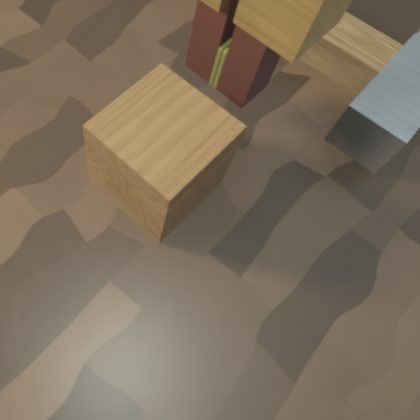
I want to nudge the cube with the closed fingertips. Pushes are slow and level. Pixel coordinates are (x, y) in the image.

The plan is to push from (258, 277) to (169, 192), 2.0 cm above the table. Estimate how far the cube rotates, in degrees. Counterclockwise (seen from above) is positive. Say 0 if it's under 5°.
-7
